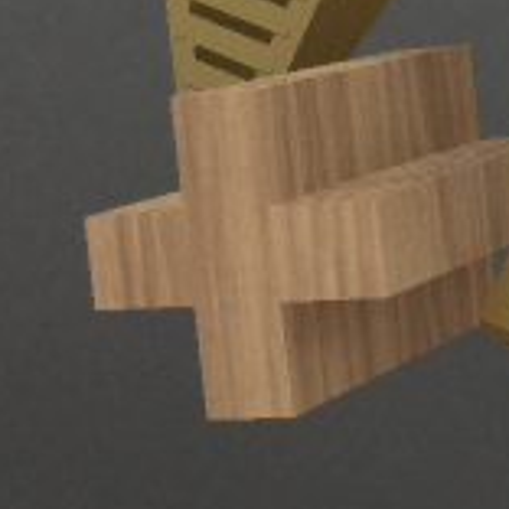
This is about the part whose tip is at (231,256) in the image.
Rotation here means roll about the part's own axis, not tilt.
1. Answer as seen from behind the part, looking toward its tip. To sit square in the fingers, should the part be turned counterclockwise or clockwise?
counterclockwise
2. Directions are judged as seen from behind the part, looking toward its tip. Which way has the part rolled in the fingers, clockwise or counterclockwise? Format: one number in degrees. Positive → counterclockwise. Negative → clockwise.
-26.1
